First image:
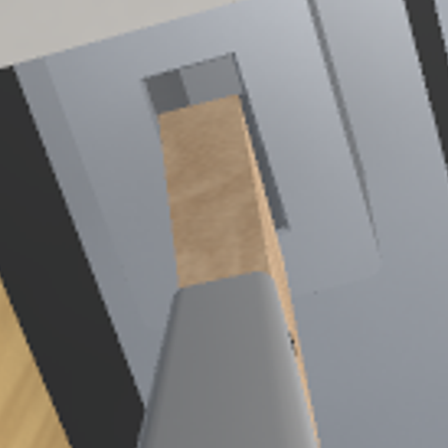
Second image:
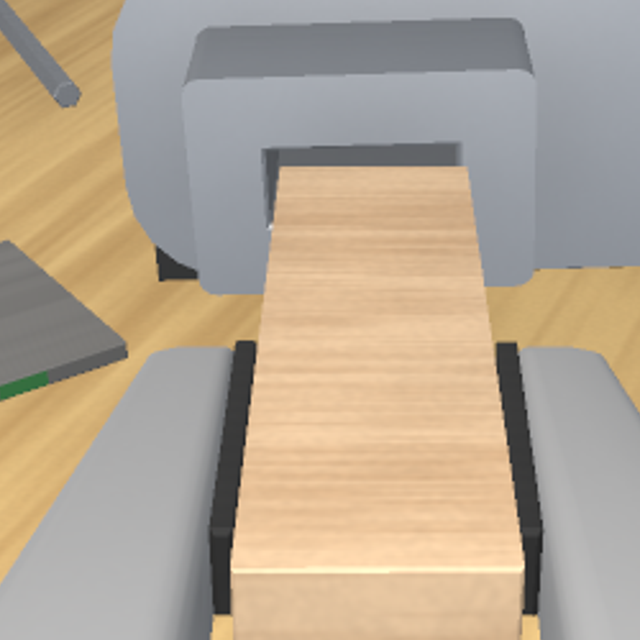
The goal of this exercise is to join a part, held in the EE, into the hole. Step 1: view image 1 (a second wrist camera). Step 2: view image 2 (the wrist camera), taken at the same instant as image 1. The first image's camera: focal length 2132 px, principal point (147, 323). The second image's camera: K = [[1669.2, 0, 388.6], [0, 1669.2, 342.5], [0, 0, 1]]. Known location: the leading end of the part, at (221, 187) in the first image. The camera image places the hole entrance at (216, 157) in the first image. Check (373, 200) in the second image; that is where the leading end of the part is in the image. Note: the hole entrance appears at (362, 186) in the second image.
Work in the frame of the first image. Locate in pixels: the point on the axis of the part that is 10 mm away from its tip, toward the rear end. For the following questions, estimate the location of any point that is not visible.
(233, 259)
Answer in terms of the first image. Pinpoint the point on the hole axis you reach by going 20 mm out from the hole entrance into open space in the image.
(230, 306)
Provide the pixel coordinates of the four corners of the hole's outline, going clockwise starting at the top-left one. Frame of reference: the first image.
(143, 81), (231, 57), (285, 229), (202, 251)
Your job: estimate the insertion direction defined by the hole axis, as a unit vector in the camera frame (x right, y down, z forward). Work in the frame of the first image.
[-0.02, -0.58, 0.81]
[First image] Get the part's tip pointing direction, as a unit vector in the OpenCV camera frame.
[-0.06, -0.58, 0.81]
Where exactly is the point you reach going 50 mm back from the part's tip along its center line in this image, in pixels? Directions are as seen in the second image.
(376, 540)
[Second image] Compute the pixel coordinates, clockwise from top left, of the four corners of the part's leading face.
(280, 166), (466, 166), (465, 234), (282, 234)
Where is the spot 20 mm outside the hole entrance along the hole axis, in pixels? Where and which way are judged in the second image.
(361, 296)
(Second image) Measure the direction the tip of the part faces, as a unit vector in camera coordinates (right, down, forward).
[-0.01, -0.46, 0.89]
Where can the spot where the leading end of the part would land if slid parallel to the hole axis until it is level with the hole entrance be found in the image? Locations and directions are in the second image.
(373, 185)
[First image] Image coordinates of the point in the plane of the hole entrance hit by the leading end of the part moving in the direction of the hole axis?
(220, 167)
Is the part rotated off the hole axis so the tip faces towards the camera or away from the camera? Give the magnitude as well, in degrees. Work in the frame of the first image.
Away, 0.1 deg
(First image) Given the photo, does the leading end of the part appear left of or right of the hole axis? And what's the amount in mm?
Right, 0.2 mm
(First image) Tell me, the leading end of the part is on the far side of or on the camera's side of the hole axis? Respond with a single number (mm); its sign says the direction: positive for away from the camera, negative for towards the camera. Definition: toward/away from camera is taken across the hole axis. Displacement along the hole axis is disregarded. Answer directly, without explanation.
0.9
